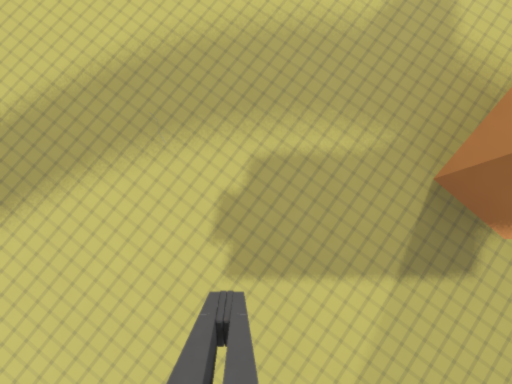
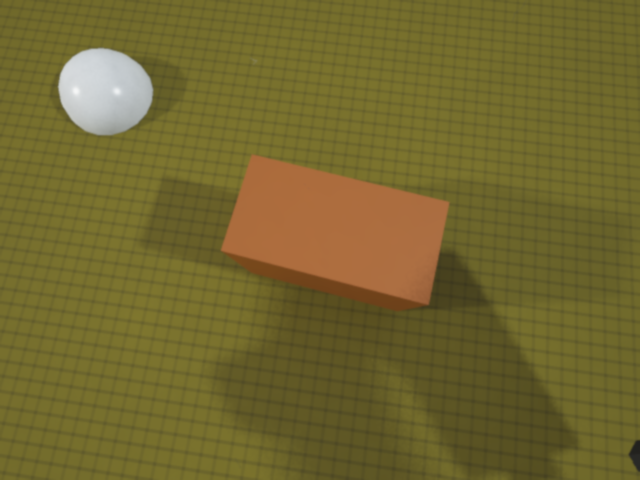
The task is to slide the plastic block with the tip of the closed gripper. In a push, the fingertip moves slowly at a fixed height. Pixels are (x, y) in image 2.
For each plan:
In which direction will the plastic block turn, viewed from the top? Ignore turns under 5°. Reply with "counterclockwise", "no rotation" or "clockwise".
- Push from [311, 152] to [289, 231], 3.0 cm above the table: counterclockwise
